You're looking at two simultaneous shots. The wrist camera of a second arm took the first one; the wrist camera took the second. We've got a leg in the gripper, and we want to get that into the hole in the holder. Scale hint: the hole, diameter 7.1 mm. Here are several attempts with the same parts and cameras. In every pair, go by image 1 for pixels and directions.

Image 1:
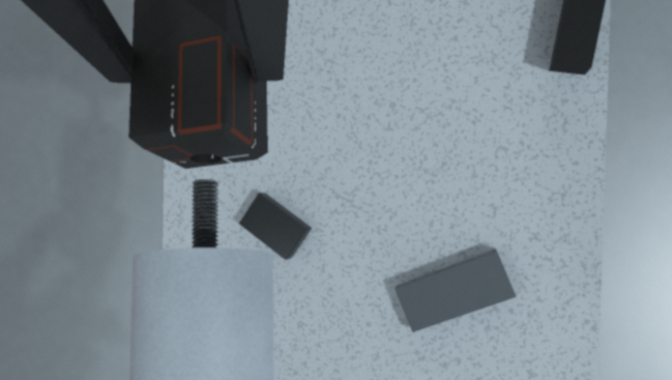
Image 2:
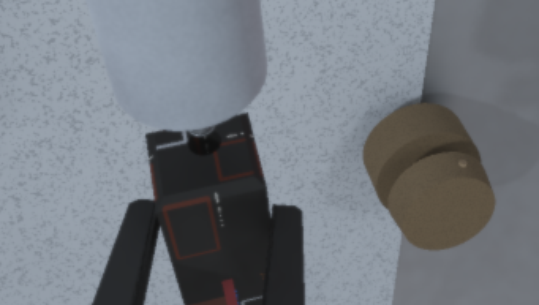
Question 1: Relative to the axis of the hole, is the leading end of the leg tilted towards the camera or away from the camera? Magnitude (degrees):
0.0 degrees

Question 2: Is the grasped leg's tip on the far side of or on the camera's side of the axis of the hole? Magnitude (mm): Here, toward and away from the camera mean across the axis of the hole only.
0.0 mm

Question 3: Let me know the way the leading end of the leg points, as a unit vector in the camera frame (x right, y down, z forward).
[-0.04, -0.98, 0.20]

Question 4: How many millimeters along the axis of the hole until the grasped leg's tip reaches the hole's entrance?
5.5 mm

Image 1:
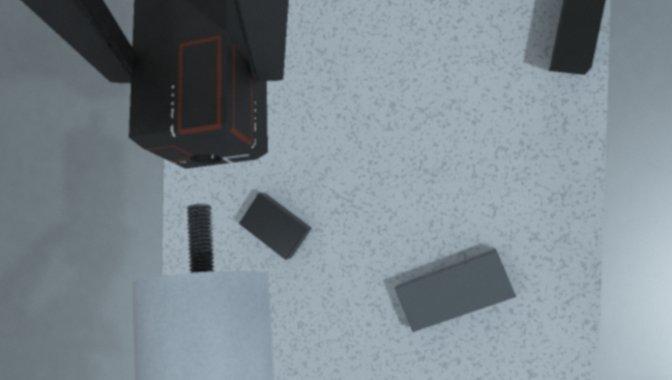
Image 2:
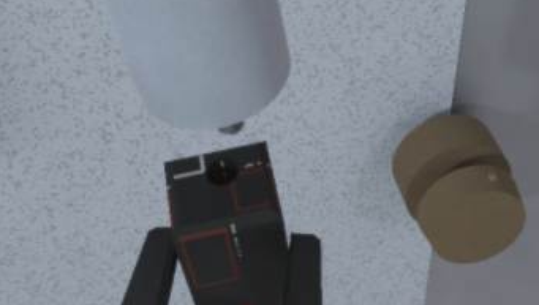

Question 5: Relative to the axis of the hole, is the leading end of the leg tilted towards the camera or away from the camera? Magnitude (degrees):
0.9 degrees away

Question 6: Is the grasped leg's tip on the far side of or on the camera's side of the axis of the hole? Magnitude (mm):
5.3 mm to the far side

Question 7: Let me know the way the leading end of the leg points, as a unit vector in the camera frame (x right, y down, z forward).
[-0.09, -0.97, 0.21]

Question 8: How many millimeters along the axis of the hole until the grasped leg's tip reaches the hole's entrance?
10.0 mm

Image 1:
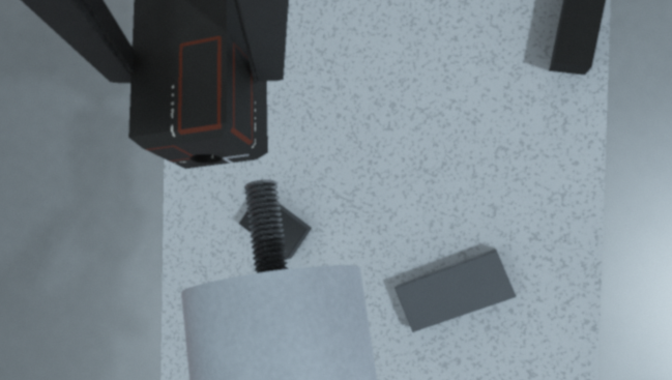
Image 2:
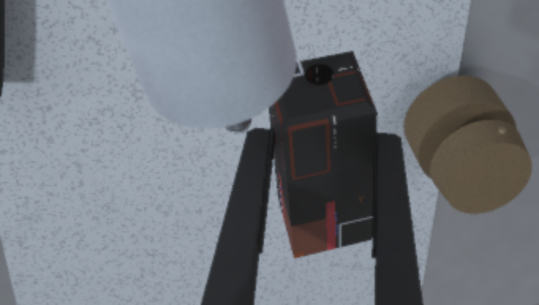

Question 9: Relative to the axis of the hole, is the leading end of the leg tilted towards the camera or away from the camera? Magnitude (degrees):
1.7 degrees away

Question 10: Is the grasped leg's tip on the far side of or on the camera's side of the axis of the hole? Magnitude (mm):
28.7 mm to the camera's side

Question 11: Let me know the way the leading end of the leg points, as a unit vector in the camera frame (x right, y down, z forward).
[-0.14, -0.97, 0.21]

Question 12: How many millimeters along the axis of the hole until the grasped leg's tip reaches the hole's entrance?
13.4 mm
